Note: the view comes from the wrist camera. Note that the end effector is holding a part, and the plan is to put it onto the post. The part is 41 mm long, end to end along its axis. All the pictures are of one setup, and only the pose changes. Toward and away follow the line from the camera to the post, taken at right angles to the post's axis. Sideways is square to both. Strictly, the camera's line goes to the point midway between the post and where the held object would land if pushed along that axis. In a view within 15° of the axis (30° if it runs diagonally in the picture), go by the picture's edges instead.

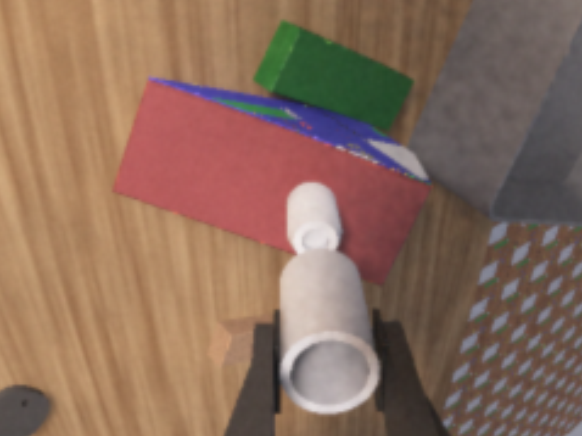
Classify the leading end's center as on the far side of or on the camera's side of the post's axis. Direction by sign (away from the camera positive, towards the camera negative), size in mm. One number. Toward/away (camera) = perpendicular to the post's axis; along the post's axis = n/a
0.1

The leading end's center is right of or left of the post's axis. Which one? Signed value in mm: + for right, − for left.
-0.1

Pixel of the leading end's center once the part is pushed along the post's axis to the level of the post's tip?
(315, 241)

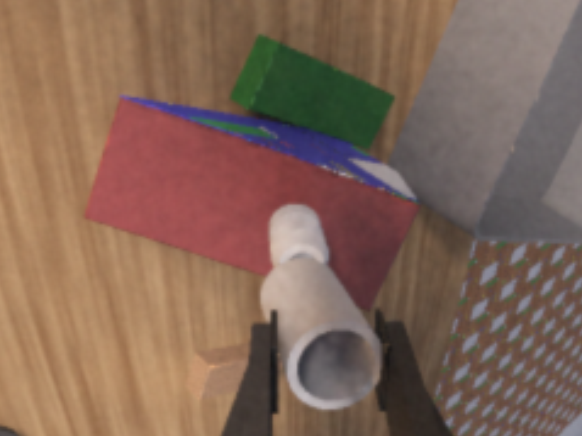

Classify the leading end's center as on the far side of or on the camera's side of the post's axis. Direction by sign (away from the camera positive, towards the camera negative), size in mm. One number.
2.1

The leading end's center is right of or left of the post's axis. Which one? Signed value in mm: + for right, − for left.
-2.0

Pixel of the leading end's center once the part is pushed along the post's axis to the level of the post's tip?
(296, 273)

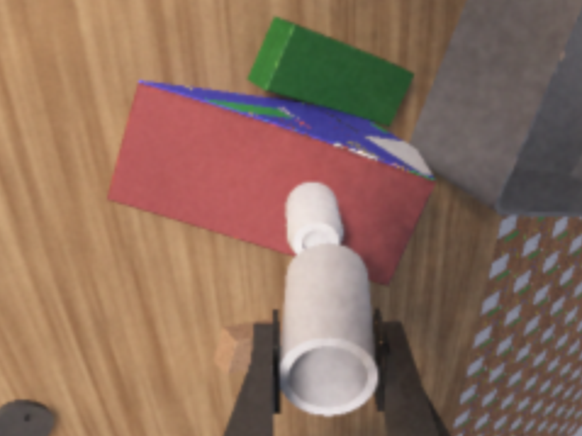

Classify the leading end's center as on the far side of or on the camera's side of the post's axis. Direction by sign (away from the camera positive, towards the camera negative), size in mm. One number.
0.9

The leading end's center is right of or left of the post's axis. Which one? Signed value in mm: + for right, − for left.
1.8

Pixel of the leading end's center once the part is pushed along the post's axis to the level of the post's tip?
(322, 245)

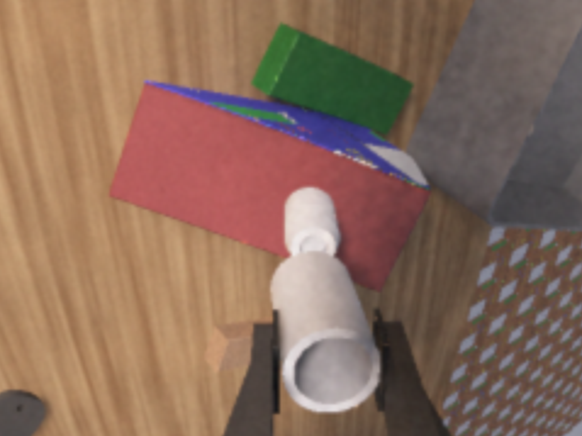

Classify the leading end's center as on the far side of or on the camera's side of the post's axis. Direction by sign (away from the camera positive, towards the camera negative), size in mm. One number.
0.0

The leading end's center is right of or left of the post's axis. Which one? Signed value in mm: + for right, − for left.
-1.7

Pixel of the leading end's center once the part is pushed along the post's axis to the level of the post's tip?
(307, 248)

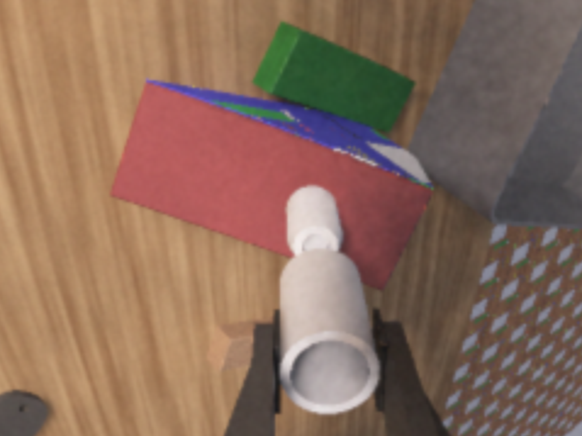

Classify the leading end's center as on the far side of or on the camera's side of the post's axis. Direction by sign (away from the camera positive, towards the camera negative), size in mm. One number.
0.0

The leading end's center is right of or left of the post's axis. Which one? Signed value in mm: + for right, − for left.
0.0

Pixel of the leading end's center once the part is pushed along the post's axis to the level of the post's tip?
(315, 246)

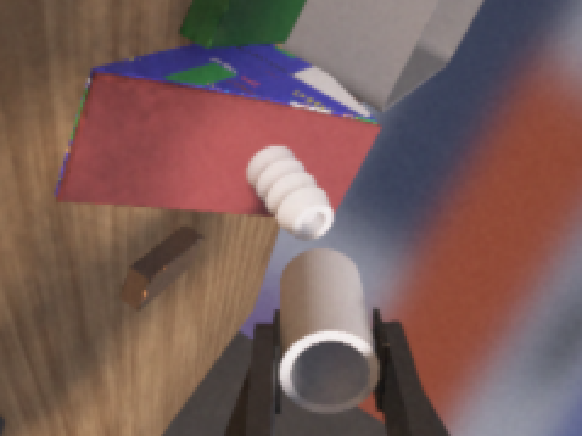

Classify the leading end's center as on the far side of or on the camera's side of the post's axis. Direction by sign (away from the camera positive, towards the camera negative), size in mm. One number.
-5.7

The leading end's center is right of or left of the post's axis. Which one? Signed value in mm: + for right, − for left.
-8.2

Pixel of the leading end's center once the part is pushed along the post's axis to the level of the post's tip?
(281, 229)

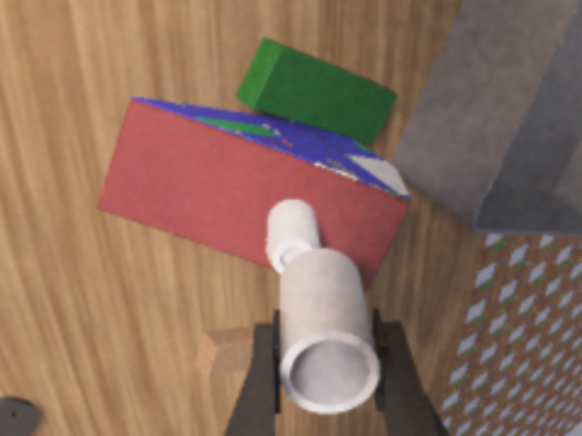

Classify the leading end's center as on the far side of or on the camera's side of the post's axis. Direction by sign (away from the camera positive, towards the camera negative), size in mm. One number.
-5.7

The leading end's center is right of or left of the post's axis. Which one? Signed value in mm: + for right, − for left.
6.7

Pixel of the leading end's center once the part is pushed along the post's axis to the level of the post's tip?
(315, 240)
